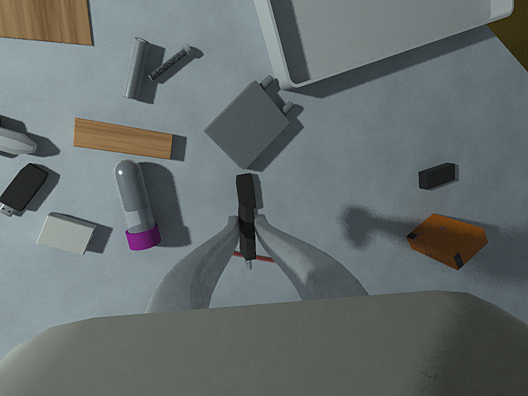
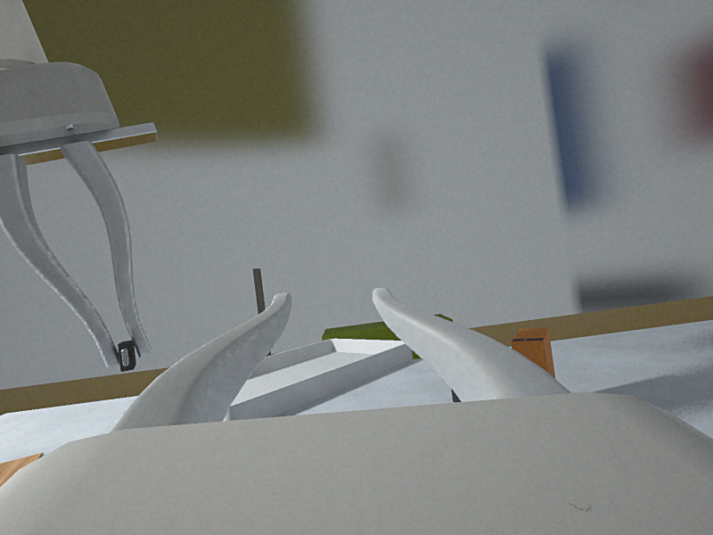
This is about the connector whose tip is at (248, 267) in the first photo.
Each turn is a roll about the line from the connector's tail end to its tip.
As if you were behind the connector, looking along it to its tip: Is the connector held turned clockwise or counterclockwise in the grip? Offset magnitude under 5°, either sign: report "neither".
counterclockwise
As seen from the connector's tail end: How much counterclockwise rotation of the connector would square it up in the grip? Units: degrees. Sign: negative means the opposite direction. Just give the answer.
-14
